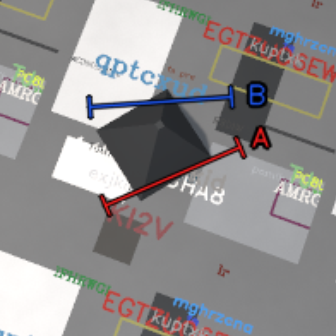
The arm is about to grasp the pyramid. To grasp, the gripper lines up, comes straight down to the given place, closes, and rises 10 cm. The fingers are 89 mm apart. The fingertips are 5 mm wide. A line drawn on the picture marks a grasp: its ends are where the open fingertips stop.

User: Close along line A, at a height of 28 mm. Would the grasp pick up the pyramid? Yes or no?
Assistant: No
